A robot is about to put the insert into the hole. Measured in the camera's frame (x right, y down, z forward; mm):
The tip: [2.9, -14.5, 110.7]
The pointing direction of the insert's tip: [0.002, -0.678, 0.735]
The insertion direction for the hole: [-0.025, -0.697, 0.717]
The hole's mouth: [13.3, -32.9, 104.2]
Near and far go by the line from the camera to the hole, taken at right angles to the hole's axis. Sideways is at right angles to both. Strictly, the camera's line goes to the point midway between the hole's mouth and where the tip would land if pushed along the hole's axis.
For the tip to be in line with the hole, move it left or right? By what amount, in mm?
Right, 13.5 mm

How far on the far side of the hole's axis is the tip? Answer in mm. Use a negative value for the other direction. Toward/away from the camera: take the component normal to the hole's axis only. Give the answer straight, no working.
15.5

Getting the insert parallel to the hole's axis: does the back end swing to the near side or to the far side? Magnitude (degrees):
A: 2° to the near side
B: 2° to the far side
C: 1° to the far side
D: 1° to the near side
B

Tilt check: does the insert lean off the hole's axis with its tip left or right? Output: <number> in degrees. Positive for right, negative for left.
1
